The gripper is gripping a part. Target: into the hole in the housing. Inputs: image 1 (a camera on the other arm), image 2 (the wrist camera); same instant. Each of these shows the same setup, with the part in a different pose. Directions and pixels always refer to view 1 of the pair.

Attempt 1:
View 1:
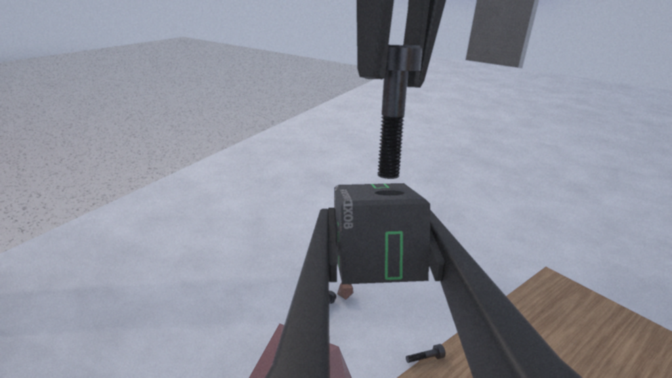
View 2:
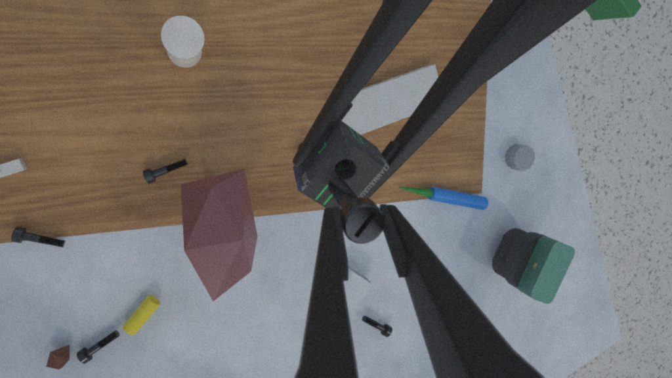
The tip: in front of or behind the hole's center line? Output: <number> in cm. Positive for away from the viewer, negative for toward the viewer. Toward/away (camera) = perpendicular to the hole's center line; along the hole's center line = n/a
0.50

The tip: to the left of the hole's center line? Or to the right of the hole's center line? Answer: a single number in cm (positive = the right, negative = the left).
-0.03

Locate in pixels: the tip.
(388, 176)

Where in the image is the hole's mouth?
(389, 192)

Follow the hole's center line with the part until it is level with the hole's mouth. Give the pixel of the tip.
(388, 189)

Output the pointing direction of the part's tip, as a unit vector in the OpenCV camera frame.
[-0.04, 0.95, 0.31]

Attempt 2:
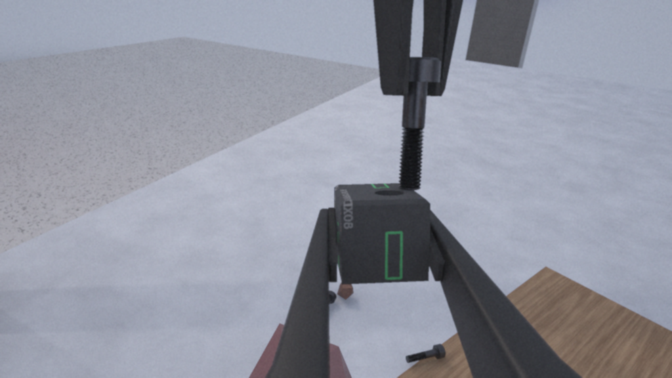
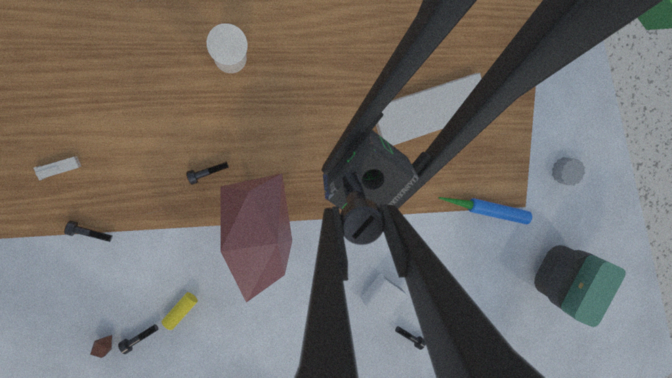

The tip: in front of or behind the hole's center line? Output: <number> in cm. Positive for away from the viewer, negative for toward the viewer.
0.54

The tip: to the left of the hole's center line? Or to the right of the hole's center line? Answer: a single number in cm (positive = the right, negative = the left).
0.50

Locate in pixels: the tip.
(409, 188)

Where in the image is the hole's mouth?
(389, 192)

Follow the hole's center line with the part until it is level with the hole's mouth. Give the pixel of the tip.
(409, 189)

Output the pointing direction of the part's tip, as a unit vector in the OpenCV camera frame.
[-0.02, 0.98, 0.22]

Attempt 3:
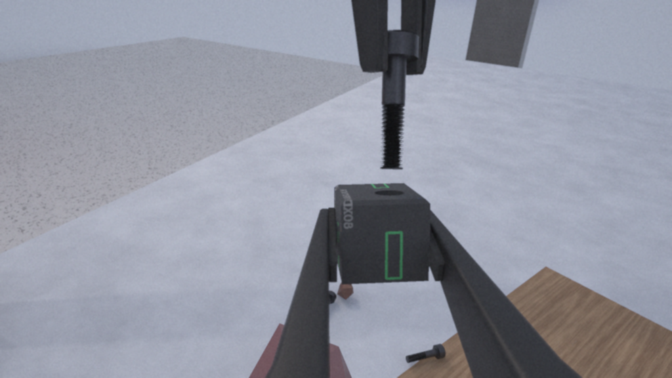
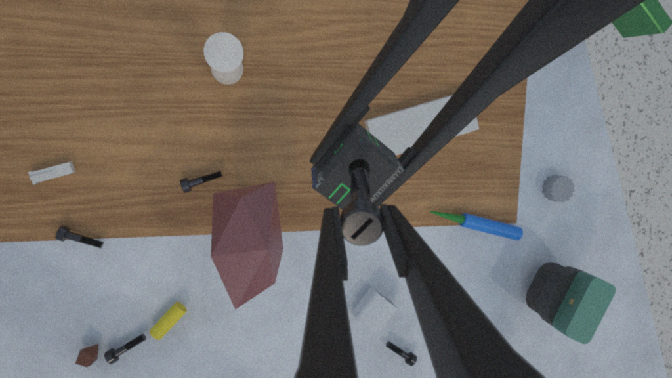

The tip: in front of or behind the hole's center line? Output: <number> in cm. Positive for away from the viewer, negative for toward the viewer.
0.02

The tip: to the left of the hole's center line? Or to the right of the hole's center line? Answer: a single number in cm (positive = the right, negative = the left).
0.05

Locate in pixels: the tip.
(391, 169)

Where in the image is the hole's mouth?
(389, 192)

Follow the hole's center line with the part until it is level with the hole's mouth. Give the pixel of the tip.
(391, 192)

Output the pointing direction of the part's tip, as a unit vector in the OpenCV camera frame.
[-0.02, 1.00, 0.07]

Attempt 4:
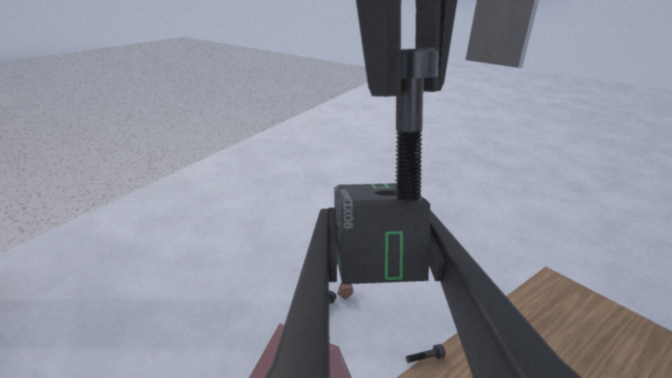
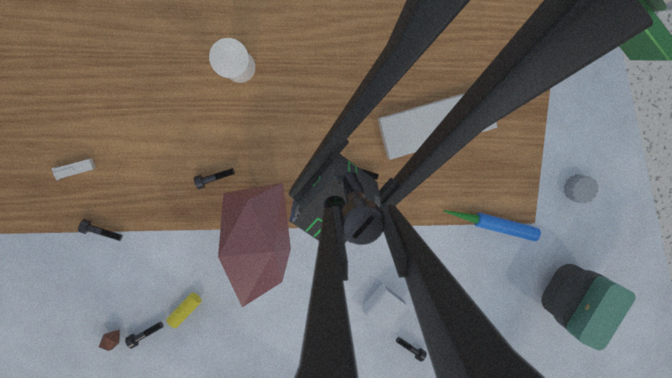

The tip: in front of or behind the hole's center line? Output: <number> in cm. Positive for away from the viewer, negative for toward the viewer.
-1.03

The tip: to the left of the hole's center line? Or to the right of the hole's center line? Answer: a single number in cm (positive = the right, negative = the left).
0.44

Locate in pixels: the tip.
(408, 199)

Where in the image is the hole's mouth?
(389, 192)

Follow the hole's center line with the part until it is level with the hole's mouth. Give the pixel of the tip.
(408, 201)

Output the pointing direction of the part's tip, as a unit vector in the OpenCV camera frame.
[0.03, 0.96, 0.27]

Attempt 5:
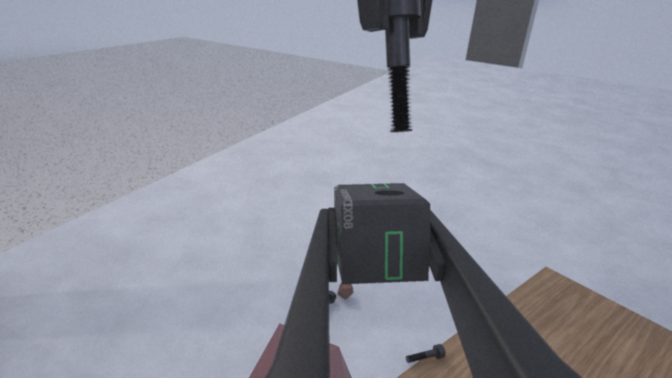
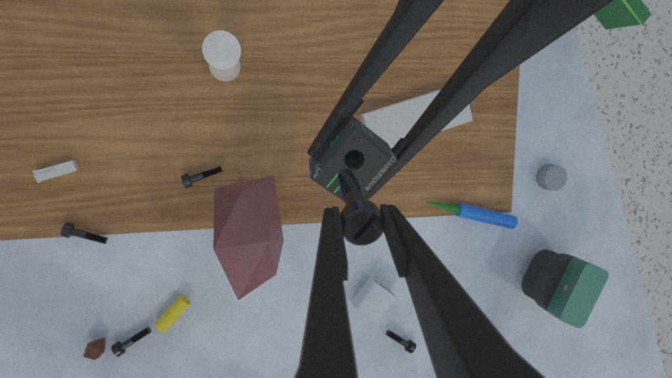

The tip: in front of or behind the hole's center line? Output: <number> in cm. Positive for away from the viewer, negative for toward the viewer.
0.34

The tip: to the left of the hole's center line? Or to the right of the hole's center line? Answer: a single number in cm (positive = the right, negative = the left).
0.28

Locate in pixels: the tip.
(401, 131)

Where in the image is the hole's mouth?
(389, 192)

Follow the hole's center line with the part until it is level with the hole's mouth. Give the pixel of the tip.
(400, 190)

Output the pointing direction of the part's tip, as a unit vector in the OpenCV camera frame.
[0.07, 0.98, 0.18]

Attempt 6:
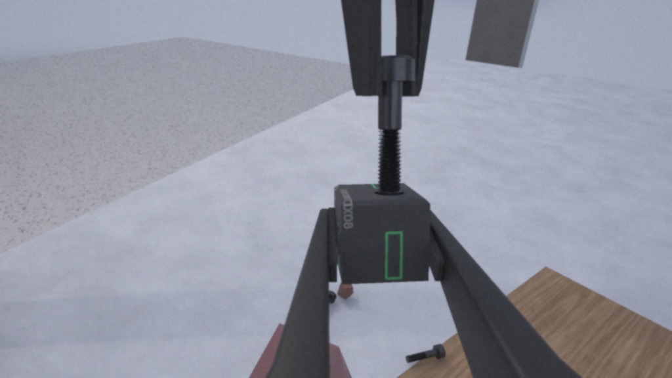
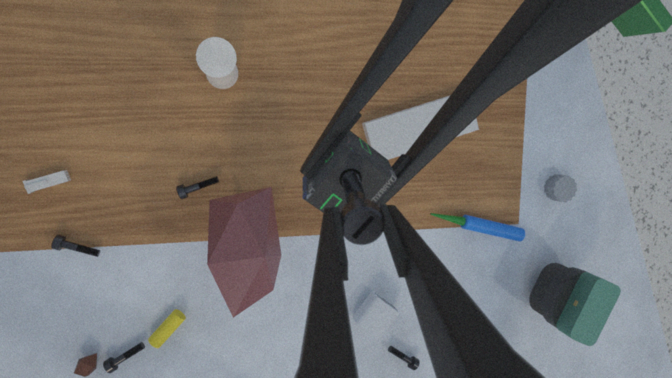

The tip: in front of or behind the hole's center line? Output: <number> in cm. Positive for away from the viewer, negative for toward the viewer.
0.00

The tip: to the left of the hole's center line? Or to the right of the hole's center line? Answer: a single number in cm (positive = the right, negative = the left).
0.00

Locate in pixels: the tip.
(389, 192)

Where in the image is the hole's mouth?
(389, 192)

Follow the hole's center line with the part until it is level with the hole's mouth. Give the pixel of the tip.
(389, 192)

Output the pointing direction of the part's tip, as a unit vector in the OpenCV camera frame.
[0.01, 0.98, 0.18]
